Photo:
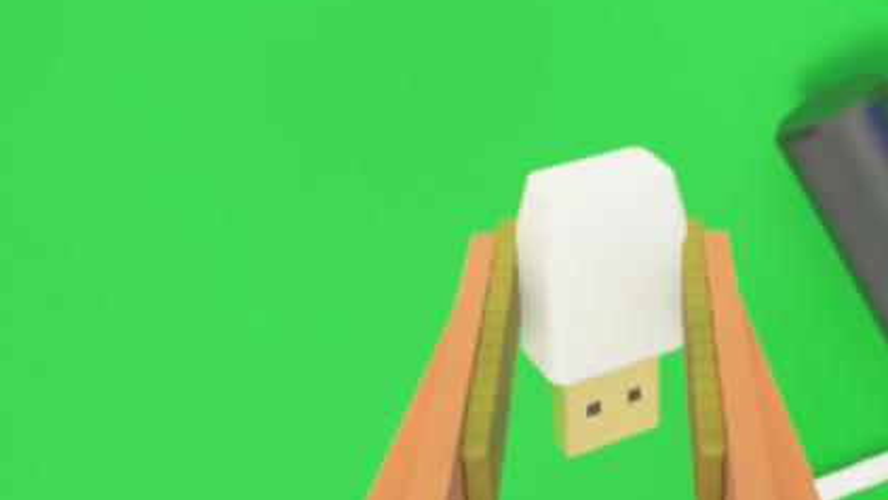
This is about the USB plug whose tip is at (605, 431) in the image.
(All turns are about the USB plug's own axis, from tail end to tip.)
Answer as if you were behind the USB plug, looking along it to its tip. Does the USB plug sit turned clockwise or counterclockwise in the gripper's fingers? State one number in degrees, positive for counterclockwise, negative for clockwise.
28.9

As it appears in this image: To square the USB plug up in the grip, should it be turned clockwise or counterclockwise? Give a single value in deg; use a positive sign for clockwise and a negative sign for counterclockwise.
28.9

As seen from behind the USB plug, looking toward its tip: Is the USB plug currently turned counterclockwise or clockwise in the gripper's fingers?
counterclockwise
